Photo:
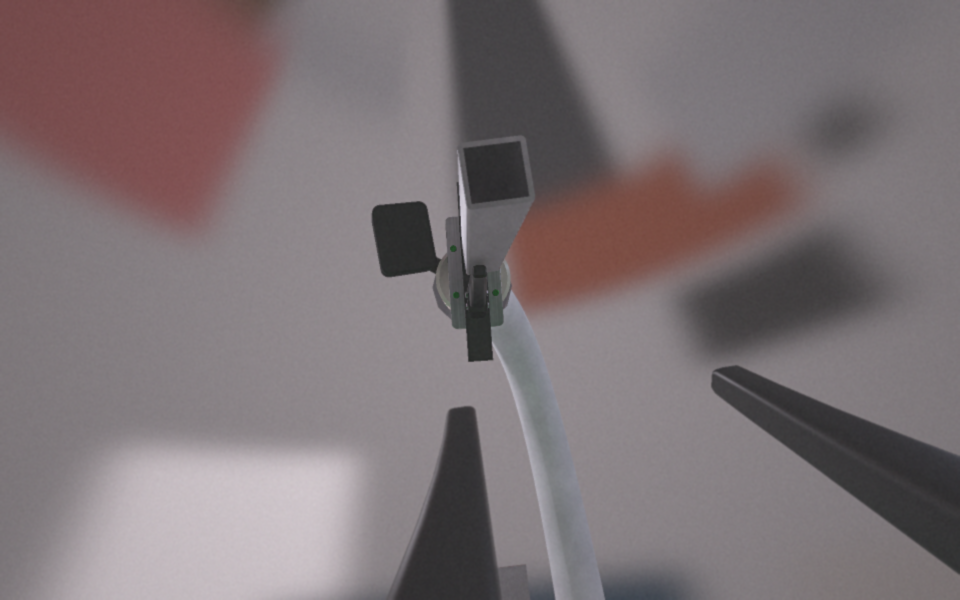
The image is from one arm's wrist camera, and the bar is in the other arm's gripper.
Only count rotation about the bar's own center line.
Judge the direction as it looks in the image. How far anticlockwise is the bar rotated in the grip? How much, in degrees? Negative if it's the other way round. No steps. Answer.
4.5
